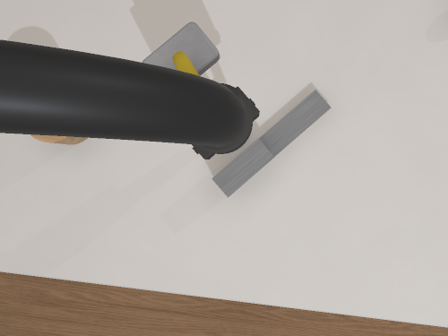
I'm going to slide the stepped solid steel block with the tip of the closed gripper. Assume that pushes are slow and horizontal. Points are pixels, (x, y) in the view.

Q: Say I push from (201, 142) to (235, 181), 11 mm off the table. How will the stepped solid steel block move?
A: It slides, and turns counterclockwise by about 20° (seen from above).
